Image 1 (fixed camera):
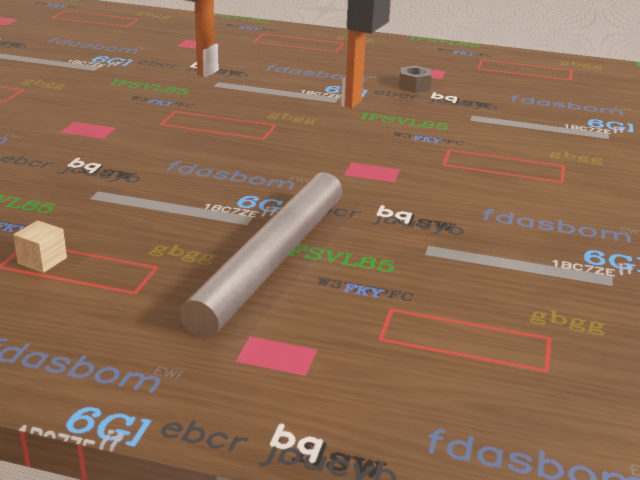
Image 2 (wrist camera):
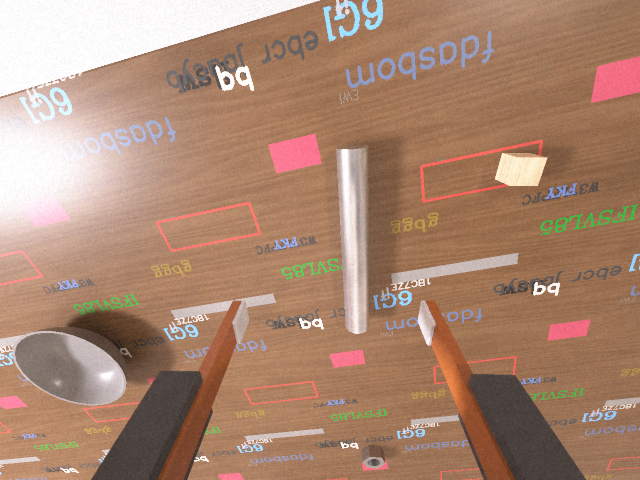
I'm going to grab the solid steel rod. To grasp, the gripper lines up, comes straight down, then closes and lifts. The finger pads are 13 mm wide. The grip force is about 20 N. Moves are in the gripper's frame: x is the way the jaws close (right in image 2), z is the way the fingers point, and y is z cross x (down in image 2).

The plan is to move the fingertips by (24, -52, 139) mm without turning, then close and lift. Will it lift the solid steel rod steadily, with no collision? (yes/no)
no
